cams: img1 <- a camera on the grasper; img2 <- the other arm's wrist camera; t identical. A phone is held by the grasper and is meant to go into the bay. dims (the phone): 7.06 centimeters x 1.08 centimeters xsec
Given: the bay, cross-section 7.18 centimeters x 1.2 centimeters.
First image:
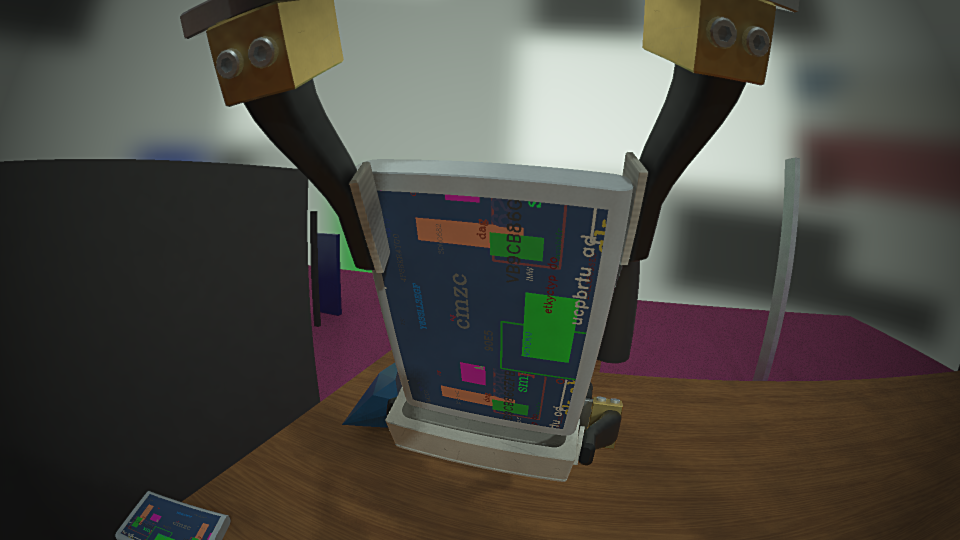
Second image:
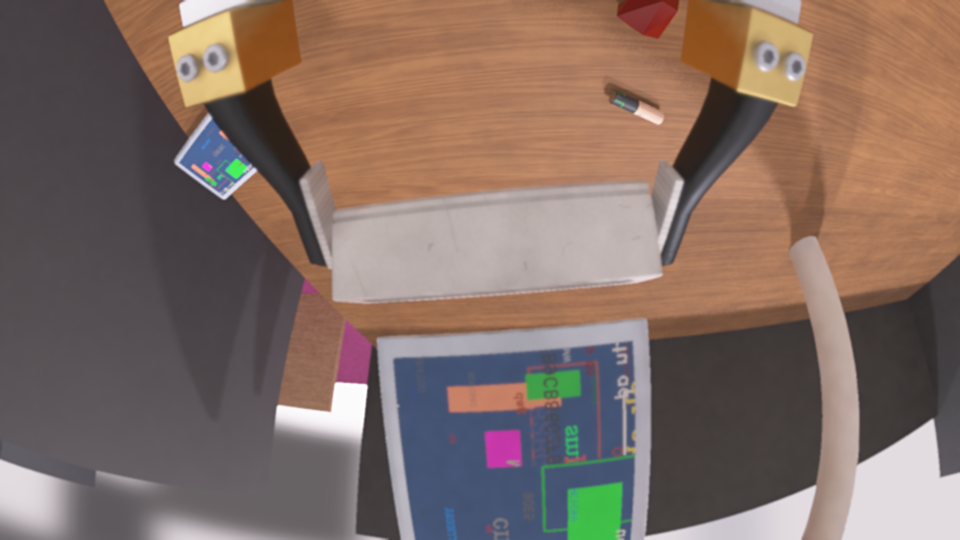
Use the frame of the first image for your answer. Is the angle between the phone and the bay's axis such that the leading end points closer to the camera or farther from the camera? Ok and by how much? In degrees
0°

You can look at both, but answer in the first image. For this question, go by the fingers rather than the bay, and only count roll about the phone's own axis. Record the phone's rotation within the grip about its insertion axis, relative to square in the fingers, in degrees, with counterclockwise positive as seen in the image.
-13°

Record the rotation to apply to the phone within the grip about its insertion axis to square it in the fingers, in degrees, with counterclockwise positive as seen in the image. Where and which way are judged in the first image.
+13°
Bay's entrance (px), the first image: (481, 422)
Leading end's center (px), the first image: (488, 411)
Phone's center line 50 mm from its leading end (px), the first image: (486, 320)
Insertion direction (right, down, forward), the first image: [0.02, 0.83, 0.55]
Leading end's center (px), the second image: (511, 330)
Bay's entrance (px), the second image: (495, 292)
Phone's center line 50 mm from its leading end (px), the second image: (521, 506)
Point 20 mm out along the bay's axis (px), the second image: (501, 370)
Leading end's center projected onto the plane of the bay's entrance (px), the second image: (508, 292)
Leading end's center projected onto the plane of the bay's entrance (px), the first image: (489, 424)
